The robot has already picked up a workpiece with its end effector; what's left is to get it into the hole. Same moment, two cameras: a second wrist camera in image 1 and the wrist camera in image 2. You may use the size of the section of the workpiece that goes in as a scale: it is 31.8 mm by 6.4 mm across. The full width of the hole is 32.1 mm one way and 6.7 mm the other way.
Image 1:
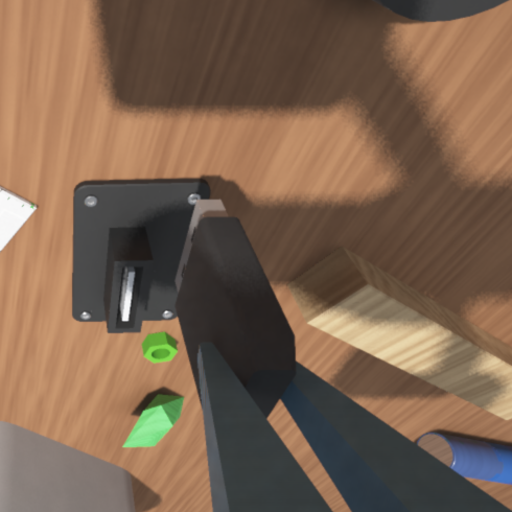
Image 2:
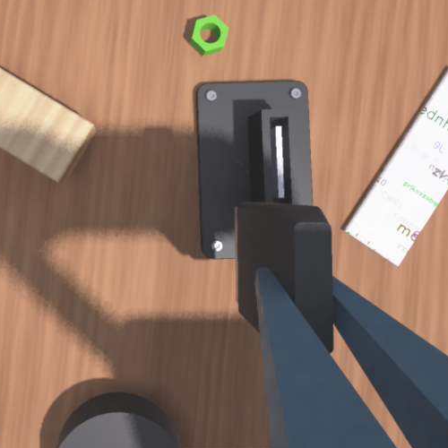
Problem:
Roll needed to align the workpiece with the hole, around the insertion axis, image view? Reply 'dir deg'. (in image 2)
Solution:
ccw 2

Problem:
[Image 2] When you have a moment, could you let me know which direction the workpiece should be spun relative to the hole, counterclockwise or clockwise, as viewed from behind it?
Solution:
Counterclockwise

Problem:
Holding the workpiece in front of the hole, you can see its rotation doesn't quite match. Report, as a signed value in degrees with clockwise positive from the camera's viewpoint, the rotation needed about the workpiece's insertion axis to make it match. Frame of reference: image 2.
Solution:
-2 degrees

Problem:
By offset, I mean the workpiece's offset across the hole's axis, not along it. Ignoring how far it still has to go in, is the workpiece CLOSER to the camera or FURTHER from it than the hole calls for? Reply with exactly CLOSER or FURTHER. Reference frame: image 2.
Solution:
CLOSER

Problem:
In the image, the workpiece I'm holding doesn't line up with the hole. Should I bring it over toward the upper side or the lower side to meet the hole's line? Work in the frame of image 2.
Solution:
upper

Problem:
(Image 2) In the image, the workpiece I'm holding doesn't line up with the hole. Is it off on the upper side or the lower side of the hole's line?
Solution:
lower

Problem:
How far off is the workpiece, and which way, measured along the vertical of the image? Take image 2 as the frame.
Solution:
33.1 mm toward the bottom
